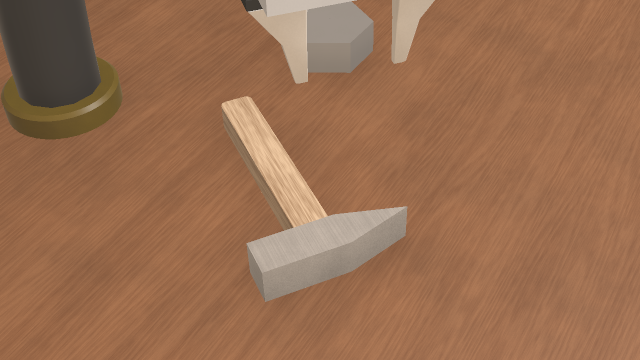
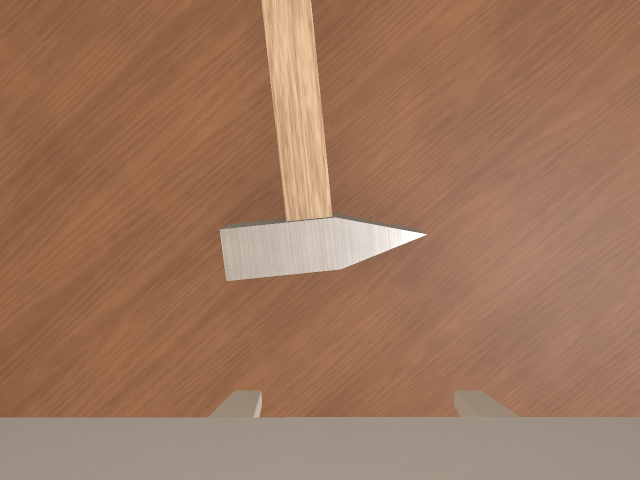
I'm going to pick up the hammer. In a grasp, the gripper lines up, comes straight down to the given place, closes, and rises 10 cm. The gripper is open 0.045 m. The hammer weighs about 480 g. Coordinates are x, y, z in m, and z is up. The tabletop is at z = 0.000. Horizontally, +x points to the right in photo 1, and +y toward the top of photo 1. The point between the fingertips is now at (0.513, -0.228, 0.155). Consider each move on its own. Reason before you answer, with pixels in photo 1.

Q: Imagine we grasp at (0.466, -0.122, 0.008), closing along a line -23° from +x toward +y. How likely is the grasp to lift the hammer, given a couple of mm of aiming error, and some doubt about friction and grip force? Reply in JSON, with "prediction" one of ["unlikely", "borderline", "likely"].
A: Open fingertips: (251, 151) and (309, 166)
Their height above the table: 0.008 m
Way in: a finger hits the hammer at (251, 137).
Answer: {"prediction": "unlikely"}

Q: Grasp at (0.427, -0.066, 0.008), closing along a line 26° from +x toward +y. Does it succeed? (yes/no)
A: Open fingertips: (204, 120) and (259, 104)
Their height above the table: 0.008 m
Way in: clear.
The fingers overlap it by 0.012 m from their tips.
They meet a corner or a slope.
That's too steep for friction to hold.
Answer: no
